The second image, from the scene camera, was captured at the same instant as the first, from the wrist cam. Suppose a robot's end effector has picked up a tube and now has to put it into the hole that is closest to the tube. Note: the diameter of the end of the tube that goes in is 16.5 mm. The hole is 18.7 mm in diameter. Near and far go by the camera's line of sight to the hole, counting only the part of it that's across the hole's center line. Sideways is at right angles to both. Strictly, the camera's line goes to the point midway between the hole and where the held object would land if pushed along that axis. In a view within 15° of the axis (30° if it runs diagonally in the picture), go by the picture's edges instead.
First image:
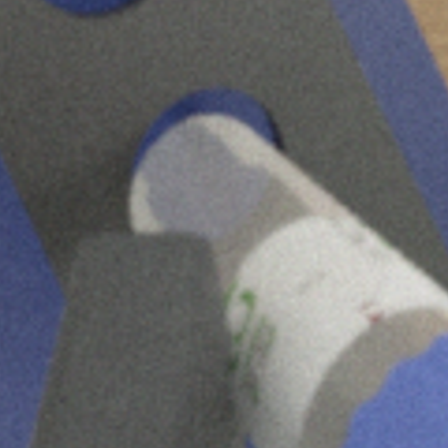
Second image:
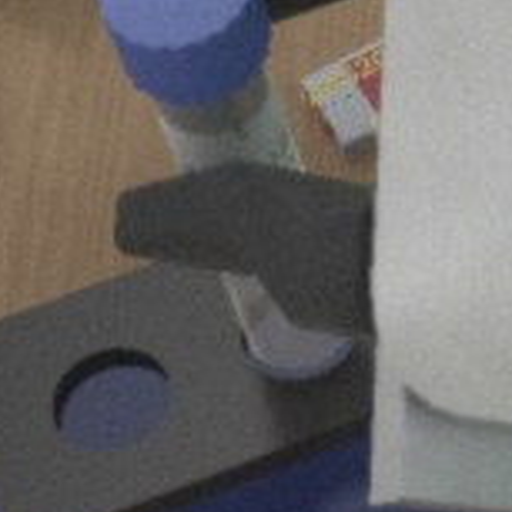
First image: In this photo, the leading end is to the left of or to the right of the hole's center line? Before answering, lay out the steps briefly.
Leading end at [201, 190], hole at [211, 173]
Gap along the axis ≈ 3.2 mm
Pushed straight in, it lands at [195, 183]
Its miss has a component of 15.4 px left
Scale that way ≈ 8.37 px/mm
Offset = 15.4 / 8.37 = 1.8 mm
Final answer: left
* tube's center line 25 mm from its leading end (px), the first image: [259, 261]
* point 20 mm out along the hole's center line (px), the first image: [256, 222]
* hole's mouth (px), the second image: [299, 328]
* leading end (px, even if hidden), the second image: [299, 327]
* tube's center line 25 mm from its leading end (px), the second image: [267, 238]
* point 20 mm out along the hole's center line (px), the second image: [274, 258]
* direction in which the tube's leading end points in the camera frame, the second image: [0.03, 0.51, 0.86]
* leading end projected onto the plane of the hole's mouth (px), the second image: [303, 338]
